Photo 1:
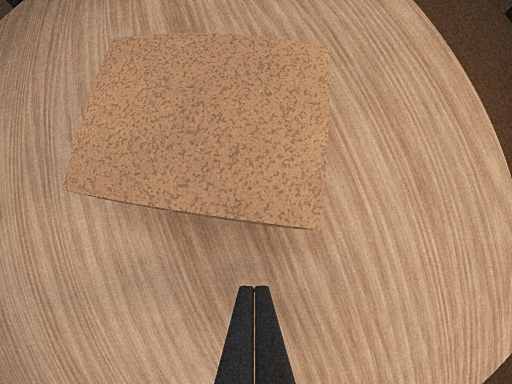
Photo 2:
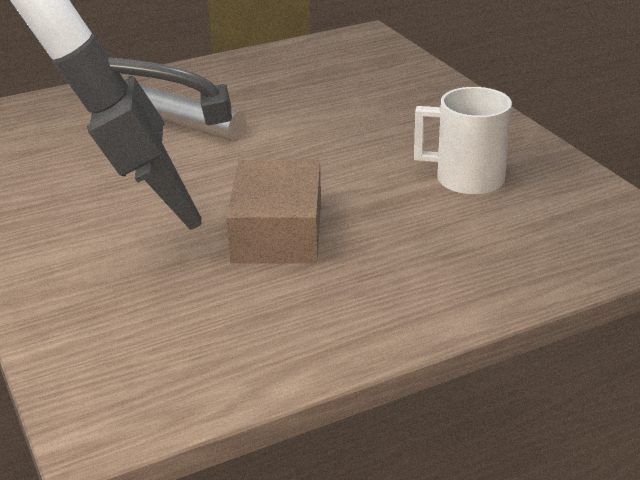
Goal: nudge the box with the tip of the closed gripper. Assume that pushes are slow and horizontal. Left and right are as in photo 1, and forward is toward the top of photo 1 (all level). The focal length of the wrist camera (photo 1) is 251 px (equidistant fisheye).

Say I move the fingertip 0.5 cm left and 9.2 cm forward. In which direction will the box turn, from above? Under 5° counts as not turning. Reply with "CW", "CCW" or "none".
CCW

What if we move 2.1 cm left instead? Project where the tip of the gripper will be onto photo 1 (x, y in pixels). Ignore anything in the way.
(210, 294)
